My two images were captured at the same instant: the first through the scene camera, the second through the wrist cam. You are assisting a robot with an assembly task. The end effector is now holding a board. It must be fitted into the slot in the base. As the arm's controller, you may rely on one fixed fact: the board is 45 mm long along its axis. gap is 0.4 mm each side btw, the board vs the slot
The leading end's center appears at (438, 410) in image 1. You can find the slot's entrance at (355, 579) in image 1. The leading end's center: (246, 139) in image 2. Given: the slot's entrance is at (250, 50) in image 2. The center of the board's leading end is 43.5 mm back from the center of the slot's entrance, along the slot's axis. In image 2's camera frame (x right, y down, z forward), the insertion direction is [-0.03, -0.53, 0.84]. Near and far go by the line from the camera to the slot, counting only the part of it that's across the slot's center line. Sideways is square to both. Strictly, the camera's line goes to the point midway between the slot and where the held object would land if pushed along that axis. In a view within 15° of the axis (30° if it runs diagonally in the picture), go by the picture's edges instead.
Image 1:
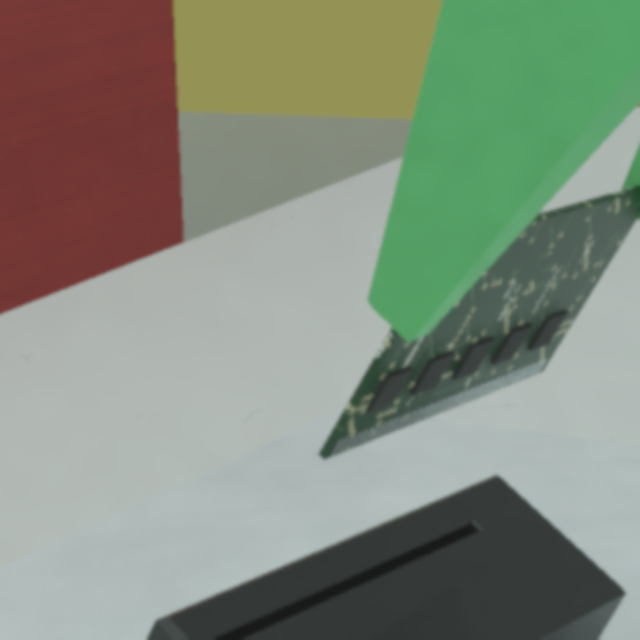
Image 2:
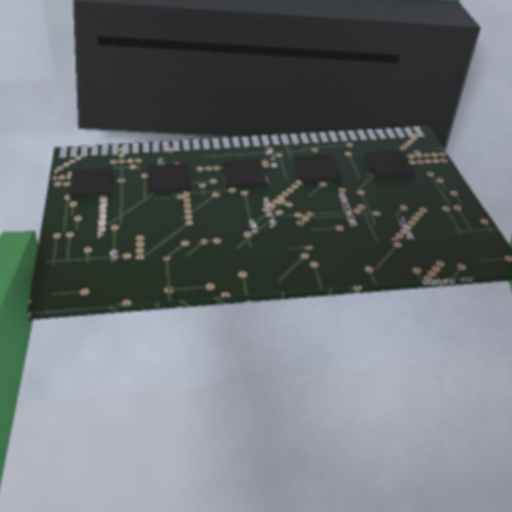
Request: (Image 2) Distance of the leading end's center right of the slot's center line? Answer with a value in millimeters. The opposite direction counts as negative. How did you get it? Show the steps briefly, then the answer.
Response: Leading end at (246, 139), slot at (250, 50)
Gap along the axis ≈ 43.5 mm
Pushed straight in, it lands at (238, 50)
Its miss has a component of 12.2 px left
Scale that way ≈ 3.9 px/mm
Offset = 12.2 / 3.9 = 3.1 mm
Answer: -3.1

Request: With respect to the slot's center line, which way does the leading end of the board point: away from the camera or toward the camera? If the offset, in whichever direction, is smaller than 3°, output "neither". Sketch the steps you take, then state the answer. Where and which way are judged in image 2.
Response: Leading end at (246, 139)
30 mm back along its center line: (270, 233)
If it were straight, that would be at (254, 231)
The difference has a component of 3.6 px away from the camera
At about 4.63 px/mm, that's 3.6 / 4.63 = 0.8 mm
Its rear end leans asin(0.8 / 30) = 2° that way, so its leading end points toward the camera
Answer: neither

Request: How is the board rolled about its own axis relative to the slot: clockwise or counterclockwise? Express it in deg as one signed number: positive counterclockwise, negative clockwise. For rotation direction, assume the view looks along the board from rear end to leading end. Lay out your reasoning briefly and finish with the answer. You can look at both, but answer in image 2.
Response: Across its leading end, its midline runs from (63, 149) to (420, 129)
Matched to the slot, that would run from (62, 138) to (417, 139)
So it's rolled about 4° counterclockwise
Answer: 4

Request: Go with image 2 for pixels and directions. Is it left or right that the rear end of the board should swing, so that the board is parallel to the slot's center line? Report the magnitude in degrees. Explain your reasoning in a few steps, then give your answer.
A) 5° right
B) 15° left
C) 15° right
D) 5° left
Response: Leading end at (246, 139)
30 mm back along its center line: (270, 233)
If it were straight, that would be at (254, 231)
The difference has a component of 15.9 px right
At about 5.93 px/mm, that's 15.9 / 5.93 = 2.7 mm
Its rear end leans asin(2.7 / 30) = 5° that way, so its leading end points left
Answer: D
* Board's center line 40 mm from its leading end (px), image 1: (544, 233)
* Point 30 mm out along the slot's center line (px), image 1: (418, 461)
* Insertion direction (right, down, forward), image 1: [-0.36, 0.81, 0.46]
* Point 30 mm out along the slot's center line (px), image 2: (257, 107)
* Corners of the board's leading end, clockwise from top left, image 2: (62, 146), (420, 125), (419, 132), (63, 152)
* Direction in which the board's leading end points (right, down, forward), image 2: [-0.12, -0.54, 0.83]
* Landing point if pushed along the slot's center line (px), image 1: (346, 585)

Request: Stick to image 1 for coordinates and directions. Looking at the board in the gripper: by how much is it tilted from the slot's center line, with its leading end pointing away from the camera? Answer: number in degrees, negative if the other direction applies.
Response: -5

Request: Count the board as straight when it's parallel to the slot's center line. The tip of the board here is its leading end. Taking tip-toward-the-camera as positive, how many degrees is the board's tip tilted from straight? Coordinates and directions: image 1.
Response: 5 degrees

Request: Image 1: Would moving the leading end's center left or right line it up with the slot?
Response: Right

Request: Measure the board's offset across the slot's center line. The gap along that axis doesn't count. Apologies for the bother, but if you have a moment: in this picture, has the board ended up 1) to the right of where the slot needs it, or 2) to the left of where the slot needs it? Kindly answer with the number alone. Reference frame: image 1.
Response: 2
